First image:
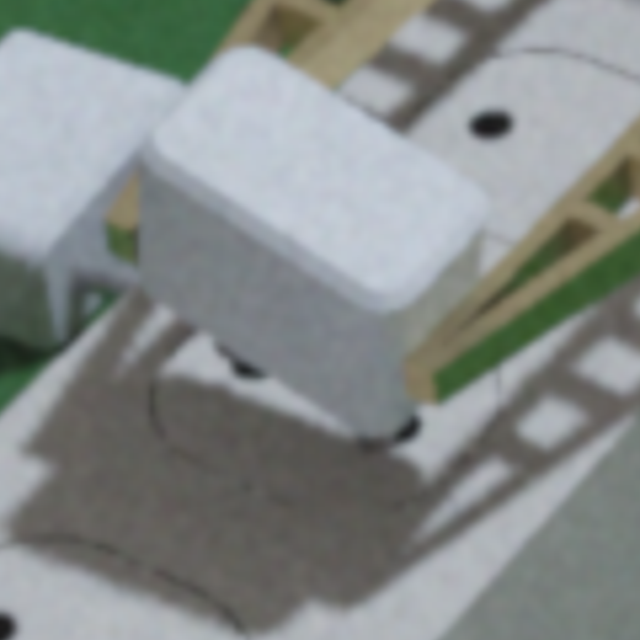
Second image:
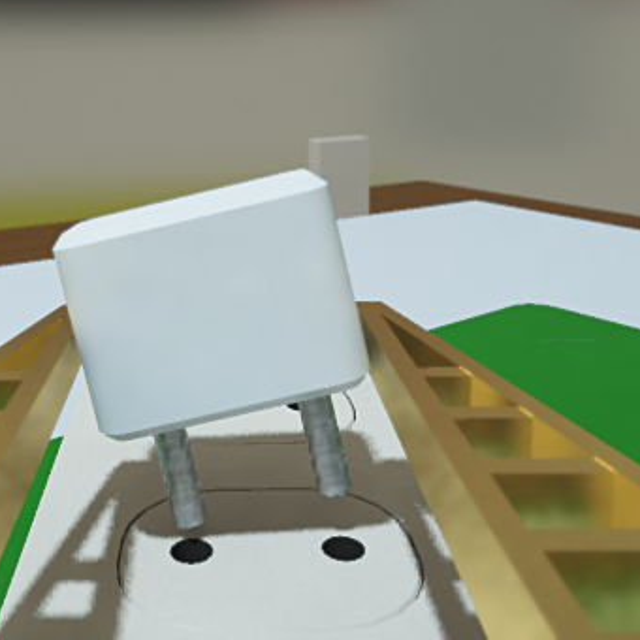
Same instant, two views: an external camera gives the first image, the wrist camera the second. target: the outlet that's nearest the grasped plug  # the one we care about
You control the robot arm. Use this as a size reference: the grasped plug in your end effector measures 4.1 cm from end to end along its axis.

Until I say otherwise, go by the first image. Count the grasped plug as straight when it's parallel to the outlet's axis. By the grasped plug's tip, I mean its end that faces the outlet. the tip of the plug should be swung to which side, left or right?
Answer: right

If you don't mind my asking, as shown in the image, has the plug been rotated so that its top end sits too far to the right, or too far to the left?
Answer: Its top end sits 6° too far to the right.

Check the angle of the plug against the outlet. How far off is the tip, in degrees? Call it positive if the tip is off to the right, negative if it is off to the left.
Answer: -6°

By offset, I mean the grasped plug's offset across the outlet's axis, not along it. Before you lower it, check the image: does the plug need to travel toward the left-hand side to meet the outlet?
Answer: No

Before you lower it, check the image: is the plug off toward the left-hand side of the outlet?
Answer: Yes

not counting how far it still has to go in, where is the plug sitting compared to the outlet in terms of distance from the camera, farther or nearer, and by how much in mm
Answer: nearer, 2.7 mm

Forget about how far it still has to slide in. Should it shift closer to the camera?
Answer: No

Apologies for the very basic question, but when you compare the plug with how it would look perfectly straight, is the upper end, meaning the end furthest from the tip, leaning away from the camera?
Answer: No

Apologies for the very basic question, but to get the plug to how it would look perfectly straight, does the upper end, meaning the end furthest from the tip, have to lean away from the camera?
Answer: Yes

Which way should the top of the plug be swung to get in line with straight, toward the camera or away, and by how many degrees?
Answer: Away from the camera, 13°
